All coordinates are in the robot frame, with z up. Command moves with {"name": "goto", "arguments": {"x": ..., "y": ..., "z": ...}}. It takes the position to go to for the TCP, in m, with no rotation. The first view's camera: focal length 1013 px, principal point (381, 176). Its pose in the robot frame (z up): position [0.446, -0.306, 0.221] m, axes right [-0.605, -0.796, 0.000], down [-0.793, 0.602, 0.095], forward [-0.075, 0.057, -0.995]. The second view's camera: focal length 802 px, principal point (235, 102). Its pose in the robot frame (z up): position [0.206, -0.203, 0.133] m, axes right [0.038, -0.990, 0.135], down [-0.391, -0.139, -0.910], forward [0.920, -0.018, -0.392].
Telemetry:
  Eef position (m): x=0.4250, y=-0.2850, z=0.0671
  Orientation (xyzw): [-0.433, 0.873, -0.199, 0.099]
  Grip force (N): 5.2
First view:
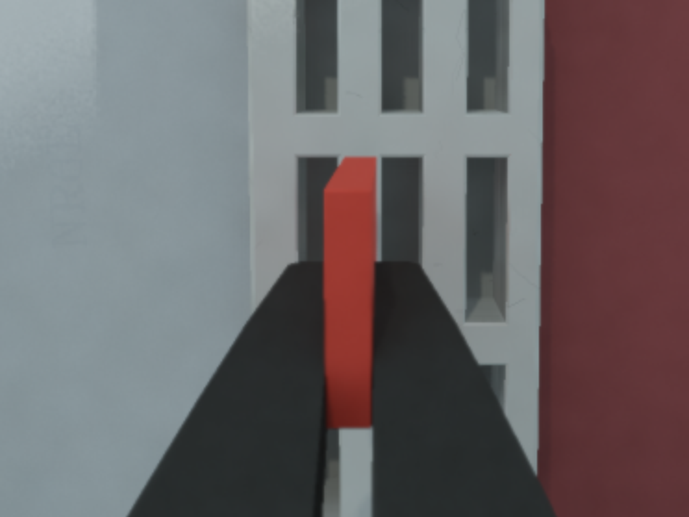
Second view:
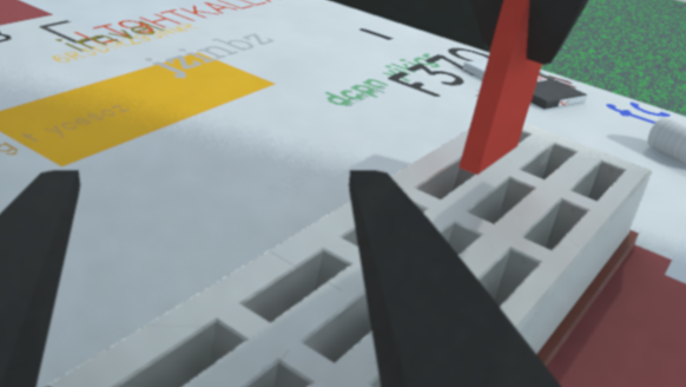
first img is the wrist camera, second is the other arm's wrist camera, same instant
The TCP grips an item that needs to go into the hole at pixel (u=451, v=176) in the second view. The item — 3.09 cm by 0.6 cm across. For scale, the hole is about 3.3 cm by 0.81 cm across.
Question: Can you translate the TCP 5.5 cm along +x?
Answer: {"name": "goto", "arguments": {"x": 0.4800, "y": -0.2850, "z": 0.0671}}

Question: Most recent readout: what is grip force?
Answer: 5.2 N

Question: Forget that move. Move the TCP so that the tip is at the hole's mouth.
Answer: {"name": "goto", "arguments": {"x": 0.4287, "y": -0.2768, "z": 0.0570}}
